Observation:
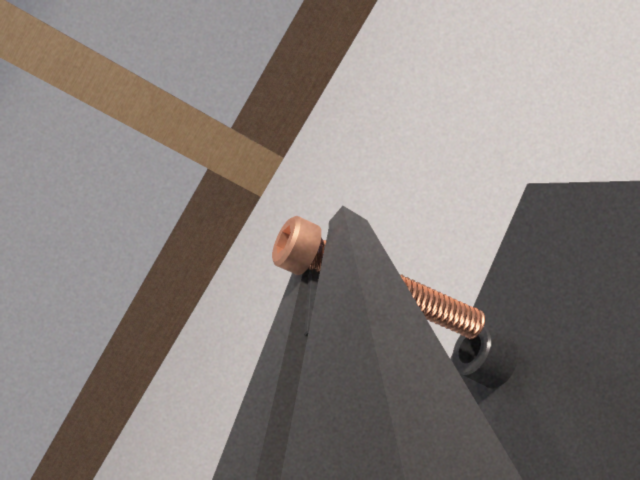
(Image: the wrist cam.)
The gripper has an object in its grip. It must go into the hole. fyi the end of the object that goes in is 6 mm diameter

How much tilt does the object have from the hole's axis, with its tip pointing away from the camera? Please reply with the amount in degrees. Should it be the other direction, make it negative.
-0.6
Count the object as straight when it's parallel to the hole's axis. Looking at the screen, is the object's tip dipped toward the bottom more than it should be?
No
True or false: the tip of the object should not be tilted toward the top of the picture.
True
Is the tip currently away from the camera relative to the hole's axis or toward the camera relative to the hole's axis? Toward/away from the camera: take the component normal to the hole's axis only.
Toward
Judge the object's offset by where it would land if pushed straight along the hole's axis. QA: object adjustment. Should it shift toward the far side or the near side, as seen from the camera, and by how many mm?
Far side, 3.8 mm
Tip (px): (475, 324)
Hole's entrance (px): (469, 348)
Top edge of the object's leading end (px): (481, 311)
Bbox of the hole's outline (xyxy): [458, 333, 481, 363]
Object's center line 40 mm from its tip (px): (295, 244)
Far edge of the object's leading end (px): (467, 320)
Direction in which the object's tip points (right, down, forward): [0.85, 0.39, 0.35]
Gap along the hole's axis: 4.1 mm
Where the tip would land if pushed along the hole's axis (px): (490, 332)
